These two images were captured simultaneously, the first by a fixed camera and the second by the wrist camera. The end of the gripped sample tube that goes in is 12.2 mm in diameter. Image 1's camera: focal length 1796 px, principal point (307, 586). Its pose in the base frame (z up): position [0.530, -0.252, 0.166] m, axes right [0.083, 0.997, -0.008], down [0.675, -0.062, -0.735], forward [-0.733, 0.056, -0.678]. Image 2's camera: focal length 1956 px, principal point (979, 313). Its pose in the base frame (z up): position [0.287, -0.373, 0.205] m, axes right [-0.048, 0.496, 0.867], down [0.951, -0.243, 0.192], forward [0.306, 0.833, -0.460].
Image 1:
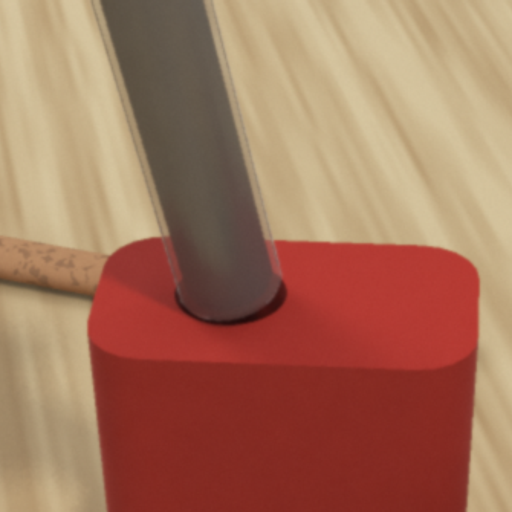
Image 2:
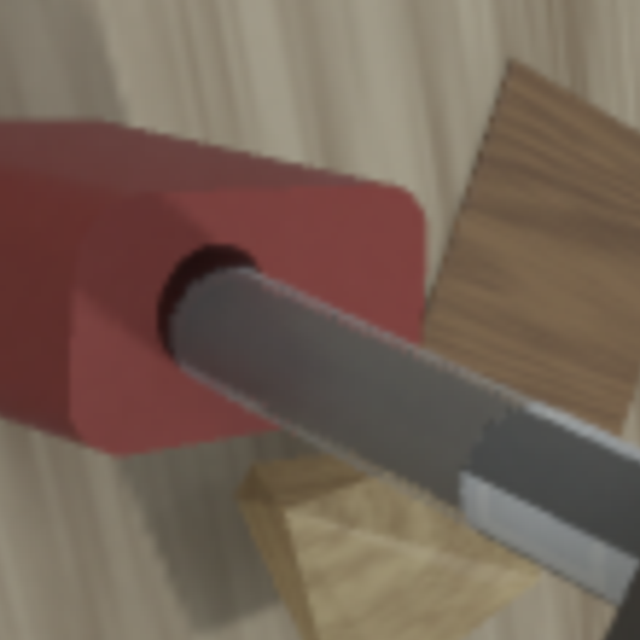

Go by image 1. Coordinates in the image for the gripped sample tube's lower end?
(232, 291)
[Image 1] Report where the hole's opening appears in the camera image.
(230, 293)
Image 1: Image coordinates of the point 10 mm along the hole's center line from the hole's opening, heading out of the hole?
(227, 219)
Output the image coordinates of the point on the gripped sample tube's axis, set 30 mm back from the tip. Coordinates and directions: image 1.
(168, 61)
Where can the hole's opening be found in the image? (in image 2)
(213, 308)
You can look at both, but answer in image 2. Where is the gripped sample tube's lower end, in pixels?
(223, 324)
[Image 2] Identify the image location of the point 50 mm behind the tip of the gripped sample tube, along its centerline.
(530, 478)
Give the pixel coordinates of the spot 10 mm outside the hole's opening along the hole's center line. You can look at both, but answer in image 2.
(282, 327)
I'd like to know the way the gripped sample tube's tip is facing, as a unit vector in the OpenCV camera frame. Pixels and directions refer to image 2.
[-0.76, -0.26, 0.60]
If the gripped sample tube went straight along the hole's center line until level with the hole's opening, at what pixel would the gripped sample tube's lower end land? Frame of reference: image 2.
(215, 322)
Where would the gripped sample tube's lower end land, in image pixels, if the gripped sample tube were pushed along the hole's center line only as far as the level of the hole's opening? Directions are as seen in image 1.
(232, 300)
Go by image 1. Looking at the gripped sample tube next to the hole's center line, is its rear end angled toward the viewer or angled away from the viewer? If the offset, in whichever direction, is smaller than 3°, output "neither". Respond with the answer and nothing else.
neither
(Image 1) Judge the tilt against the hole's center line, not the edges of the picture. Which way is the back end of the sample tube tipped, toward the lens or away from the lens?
Toward the lens
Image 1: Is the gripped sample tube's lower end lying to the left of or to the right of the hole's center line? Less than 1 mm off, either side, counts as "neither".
neither
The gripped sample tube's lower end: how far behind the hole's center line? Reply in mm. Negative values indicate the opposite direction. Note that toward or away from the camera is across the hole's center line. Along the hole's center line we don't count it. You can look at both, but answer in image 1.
-1
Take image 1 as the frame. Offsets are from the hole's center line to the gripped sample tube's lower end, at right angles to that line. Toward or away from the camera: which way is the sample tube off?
Toward the camera
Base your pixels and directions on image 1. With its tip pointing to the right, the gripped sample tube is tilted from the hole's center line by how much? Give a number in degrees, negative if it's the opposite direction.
11
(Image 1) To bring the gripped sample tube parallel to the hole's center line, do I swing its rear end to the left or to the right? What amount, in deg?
Right, 11°
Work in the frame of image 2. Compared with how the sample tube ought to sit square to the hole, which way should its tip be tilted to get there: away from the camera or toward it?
Toward it
